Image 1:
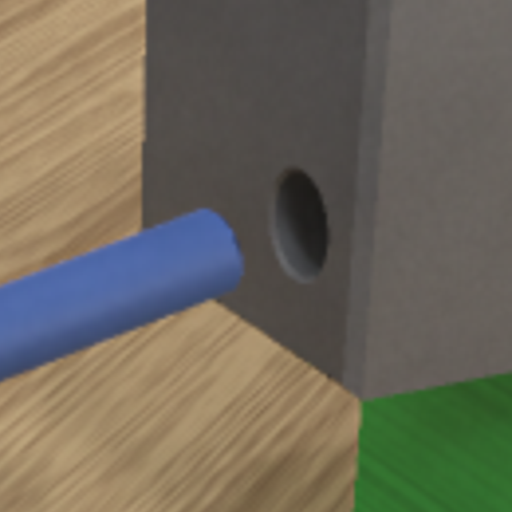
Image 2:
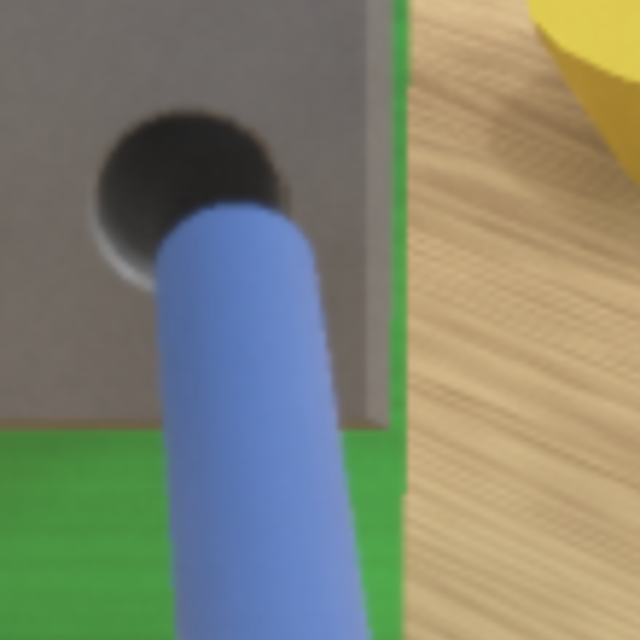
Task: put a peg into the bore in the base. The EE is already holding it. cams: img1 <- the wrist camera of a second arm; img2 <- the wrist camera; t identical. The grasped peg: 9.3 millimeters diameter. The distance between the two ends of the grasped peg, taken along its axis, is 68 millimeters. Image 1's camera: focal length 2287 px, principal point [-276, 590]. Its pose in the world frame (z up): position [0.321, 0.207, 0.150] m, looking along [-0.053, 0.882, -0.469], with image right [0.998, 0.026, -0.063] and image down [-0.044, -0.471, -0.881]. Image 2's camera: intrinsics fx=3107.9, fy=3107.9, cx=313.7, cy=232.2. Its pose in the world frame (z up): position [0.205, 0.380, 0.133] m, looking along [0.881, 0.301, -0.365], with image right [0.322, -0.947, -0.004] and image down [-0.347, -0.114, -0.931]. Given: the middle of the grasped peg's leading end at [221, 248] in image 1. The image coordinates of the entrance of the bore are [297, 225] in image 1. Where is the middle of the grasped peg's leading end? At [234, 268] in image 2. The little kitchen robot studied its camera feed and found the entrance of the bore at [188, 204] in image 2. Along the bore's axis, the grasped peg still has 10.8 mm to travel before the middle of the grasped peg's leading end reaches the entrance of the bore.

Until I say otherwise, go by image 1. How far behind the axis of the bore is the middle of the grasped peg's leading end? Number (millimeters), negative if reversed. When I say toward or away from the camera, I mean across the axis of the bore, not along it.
-2.9
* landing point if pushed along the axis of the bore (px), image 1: [312, 232]
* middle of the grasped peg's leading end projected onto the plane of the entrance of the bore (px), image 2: [238, 202]
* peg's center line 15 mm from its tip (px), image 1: [98, 296]
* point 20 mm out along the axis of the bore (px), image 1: [129, 254]
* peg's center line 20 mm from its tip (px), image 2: [254, 465]
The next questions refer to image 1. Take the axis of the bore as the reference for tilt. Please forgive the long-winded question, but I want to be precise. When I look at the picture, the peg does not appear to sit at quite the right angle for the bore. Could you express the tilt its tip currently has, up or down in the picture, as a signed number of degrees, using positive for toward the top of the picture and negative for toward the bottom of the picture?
+10°
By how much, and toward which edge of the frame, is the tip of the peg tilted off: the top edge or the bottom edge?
10° toward the top edge
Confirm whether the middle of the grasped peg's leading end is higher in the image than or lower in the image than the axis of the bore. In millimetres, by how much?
1.0 mm lower
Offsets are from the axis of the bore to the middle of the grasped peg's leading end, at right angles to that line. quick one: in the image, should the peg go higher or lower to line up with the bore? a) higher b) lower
a
